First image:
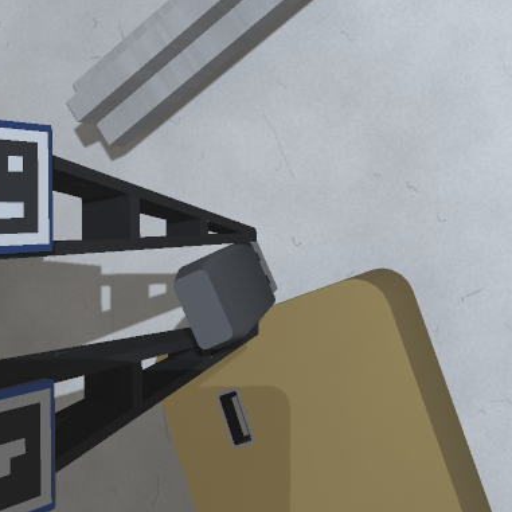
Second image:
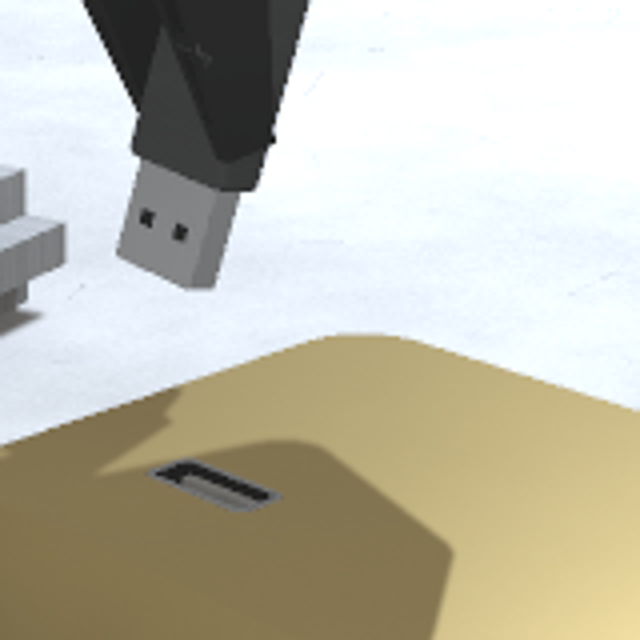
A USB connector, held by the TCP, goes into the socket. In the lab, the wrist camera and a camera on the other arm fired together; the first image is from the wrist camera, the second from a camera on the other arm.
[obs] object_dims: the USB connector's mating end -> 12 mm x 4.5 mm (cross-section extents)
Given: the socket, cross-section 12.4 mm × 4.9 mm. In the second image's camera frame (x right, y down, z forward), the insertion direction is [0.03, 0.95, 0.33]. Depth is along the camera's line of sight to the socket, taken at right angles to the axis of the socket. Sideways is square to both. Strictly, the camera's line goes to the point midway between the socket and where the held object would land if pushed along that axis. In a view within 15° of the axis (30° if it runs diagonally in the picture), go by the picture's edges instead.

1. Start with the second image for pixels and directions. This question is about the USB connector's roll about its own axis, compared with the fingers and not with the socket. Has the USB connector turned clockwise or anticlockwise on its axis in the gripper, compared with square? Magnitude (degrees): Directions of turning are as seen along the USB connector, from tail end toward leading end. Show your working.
Across its leading end, its midline runs from [126, 255] to [201, 291]
Square in the fingers, that would run from [142, 257] to [186, 290]
So it's rolled about 22° anticlockwise
Answer: Anticlockwise, 22 degrees
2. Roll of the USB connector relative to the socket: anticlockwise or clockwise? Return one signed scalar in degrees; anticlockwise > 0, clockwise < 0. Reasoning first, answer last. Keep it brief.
Across its leading end, its midline runs from [126, 255] to [201, 291]
Matched to the socket, that would run from [128, 255] to [200, 291]
So it's rolled about 3° anticlockwise
Answer: 3
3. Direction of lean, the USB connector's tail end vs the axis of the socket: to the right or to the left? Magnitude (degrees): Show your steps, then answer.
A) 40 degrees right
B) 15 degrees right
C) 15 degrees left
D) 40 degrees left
Leading end at [163, 273]
10 mm back along its center line: [186, 189]
If it were straight, that would be at [163, 188]
The difference has a component of 23.2 px to the right
At about 8.96 px/mm, that's 23.2 / 8.96 = 2.6 mm
Its tail end leans asin(2.6 / 10) = 15° that way, so its leading end points to the left
Answer: B
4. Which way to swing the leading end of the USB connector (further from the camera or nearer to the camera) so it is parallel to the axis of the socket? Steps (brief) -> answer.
If it were straight, the USB connector would be seen about 72° from end-on
It's seen about 77° from end-on
Its tail end leans 77 - 72 = 5° further from the camera, so its leading end points nearer to the camera
Answer: Further
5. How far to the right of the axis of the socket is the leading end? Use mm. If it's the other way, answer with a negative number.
-5.3
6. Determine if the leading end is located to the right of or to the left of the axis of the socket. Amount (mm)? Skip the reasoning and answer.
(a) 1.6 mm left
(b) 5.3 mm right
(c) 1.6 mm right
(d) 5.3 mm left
d
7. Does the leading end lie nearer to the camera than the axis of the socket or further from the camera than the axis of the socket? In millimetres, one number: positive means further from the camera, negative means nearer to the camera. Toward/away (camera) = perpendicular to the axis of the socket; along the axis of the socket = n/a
38.8
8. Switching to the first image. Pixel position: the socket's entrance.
[235, 418]
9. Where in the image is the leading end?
[258, 268]
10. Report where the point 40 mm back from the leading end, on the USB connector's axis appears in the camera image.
[213, 302]
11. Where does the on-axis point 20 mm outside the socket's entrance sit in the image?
[189, 448]
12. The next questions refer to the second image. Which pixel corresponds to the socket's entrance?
[213, 484]
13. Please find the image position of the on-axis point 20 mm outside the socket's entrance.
[214, 293]
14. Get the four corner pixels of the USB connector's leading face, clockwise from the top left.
[113, 255], [139, 256], [214, 291], [188, 291]
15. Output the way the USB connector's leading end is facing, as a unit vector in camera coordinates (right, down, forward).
[-0.24, 0.94, 0.25]
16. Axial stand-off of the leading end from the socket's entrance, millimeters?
9.3 mm
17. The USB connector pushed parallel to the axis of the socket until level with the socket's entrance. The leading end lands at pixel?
[164, 350]
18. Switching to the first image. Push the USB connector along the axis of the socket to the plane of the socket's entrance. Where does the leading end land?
[276, 264]
